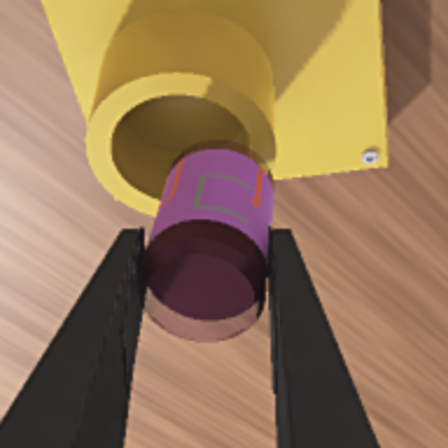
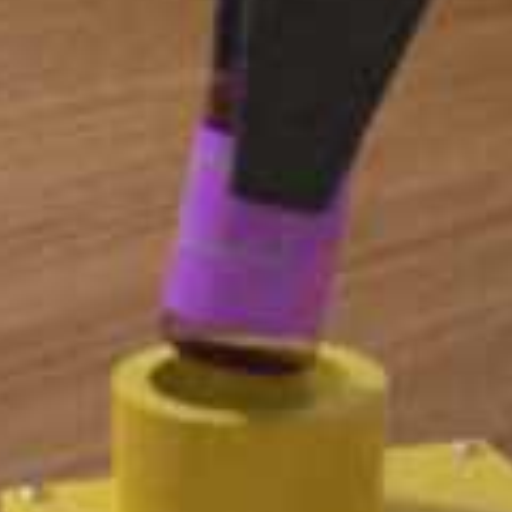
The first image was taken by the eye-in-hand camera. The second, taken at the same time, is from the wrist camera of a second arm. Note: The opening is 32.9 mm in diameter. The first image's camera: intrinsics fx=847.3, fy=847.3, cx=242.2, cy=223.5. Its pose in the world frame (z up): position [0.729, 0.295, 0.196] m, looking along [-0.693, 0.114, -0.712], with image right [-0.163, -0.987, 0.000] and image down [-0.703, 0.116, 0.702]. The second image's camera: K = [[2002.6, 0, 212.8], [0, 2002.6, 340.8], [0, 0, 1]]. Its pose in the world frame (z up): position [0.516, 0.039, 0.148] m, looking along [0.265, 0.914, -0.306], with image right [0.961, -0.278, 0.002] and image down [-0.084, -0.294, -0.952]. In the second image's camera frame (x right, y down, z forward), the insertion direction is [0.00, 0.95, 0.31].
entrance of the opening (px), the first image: (181, 152)
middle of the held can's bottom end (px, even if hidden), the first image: (221, 183)
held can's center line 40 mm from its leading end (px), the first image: (202, 288)
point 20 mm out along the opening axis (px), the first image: (176, 211)
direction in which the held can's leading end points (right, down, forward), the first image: [0.07, -0.54, 0.84]
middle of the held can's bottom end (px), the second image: (234, 357)
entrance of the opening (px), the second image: (249, 377)
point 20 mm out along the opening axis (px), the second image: (250, 257)
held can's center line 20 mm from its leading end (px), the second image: (260, 232)
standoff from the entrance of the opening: 6.6 mm
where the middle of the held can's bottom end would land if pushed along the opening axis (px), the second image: (234, 397)
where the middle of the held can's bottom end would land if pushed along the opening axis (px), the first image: (222, 164)

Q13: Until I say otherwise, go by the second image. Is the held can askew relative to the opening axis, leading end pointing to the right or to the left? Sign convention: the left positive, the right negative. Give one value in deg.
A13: 11

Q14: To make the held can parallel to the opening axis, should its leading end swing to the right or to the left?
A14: right

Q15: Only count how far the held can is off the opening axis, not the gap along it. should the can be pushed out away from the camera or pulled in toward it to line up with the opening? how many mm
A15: pushed out away from the camera, 9.8 mm

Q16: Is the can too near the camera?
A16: Yes

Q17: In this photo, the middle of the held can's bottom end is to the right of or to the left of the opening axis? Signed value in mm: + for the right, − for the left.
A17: -2.4

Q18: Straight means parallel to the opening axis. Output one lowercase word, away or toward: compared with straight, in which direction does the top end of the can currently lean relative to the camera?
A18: away

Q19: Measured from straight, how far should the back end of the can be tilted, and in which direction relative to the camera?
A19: 6°, toward the camera

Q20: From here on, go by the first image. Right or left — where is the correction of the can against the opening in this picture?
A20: Left

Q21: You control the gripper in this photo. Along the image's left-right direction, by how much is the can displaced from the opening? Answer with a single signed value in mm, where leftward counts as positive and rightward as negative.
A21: -9.7 mm

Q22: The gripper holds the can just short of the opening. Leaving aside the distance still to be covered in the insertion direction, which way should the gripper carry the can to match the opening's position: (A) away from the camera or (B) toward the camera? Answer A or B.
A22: B

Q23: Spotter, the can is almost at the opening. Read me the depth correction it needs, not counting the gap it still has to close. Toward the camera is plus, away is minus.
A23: +2.9 mm
